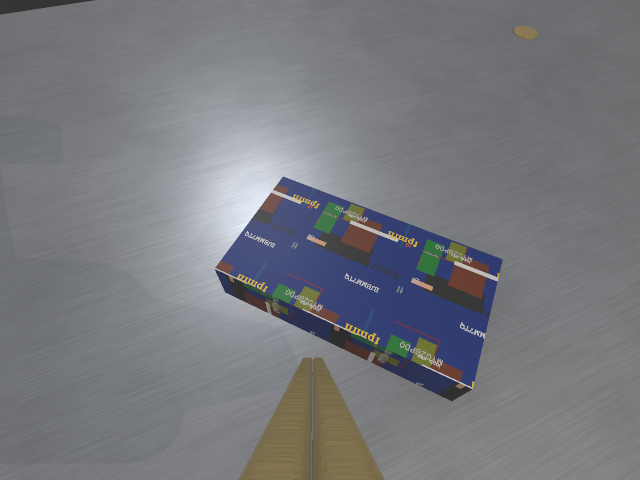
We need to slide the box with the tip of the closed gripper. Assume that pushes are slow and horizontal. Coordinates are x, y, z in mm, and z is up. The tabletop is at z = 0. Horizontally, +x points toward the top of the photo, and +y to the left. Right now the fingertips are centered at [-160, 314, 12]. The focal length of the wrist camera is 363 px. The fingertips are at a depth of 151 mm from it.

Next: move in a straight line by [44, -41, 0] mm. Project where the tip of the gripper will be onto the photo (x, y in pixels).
[397, 282]

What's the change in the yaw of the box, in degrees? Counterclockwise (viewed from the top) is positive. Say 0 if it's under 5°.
32
